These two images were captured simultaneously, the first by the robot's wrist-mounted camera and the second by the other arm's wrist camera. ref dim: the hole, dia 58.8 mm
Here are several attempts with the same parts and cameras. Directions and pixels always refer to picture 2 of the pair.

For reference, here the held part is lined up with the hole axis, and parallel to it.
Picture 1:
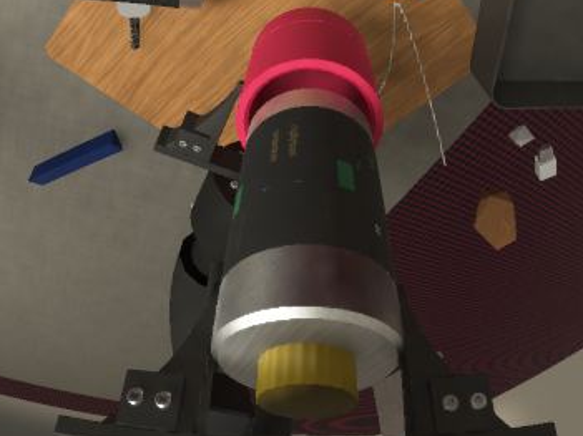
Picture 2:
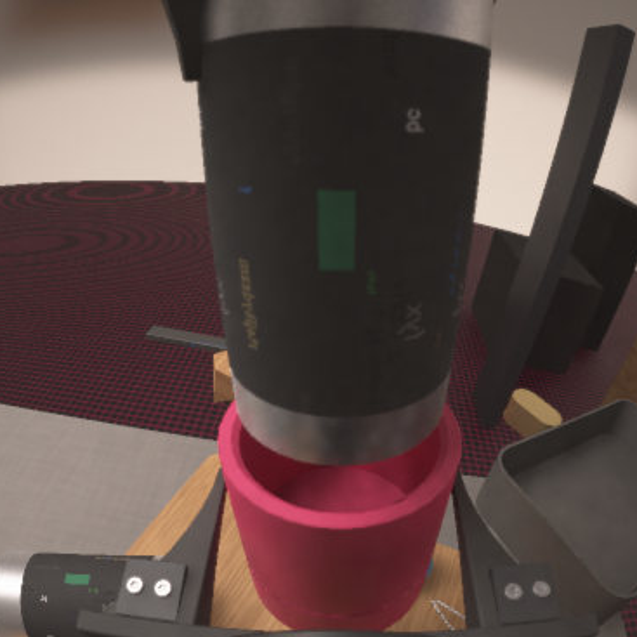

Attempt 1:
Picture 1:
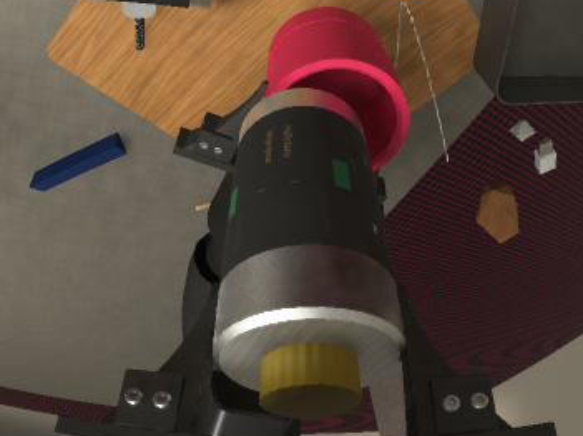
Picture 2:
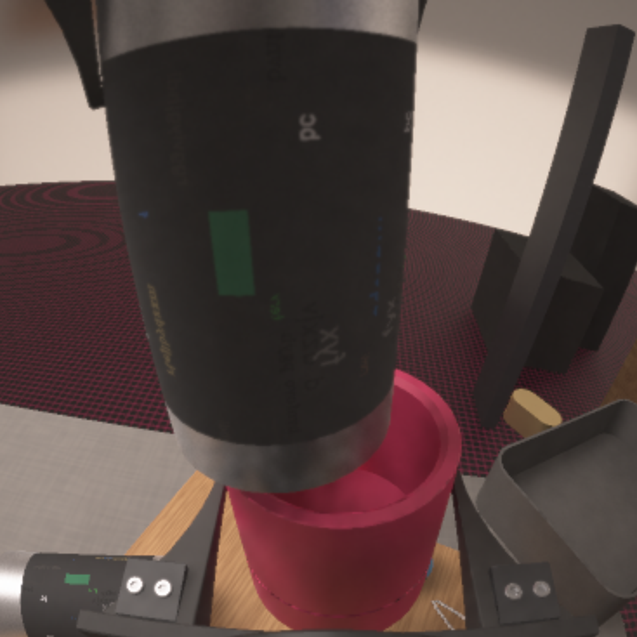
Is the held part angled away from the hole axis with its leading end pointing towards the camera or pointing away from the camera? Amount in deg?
0°
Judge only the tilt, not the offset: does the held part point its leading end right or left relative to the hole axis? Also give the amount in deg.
0°
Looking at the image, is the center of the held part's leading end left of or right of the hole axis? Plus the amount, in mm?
Left, 15.7 mm

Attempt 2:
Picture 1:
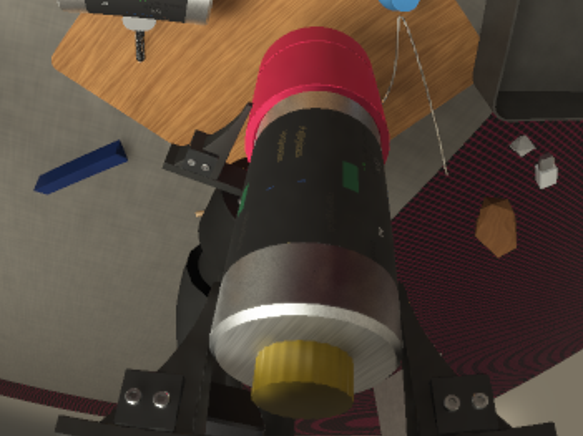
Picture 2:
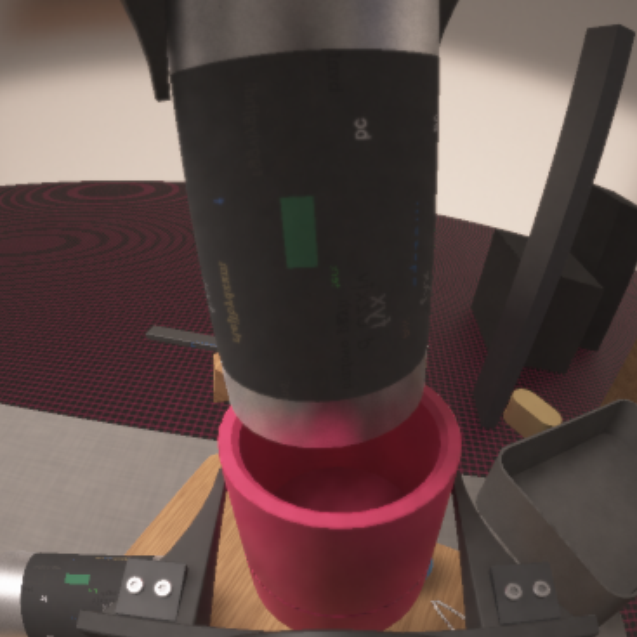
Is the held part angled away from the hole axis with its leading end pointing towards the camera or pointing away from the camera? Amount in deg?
0°
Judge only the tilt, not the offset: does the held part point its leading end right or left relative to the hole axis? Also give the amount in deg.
Right, 3°
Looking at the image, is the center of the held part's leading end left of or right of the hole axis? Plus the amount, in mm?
Left, 3.9 mm

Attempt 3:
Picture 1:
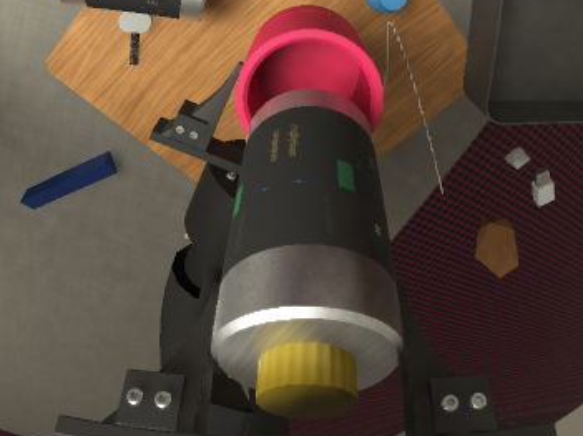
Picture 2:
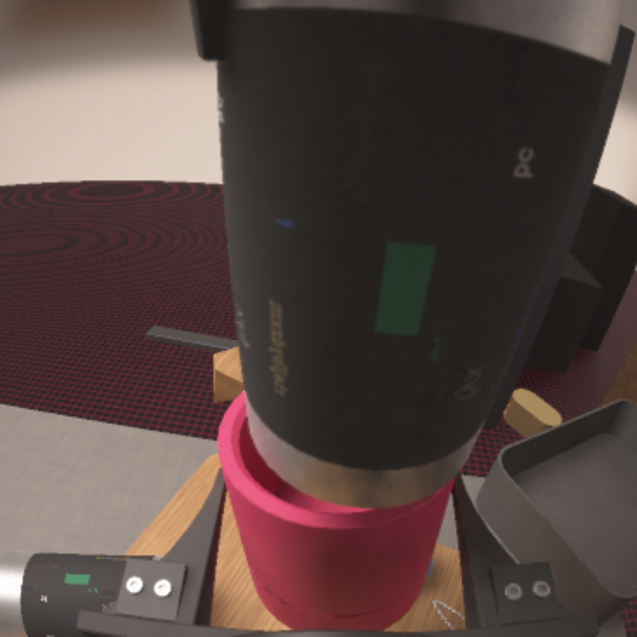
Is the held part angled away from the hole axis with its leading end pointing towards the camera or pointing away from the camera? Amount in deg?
Away, 9°
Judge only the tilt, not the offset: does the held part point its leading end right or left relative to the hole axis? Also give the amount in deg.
Left, 3°
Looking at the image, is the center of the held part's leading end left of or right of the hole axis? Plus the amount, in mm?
Right, 5.9 mm
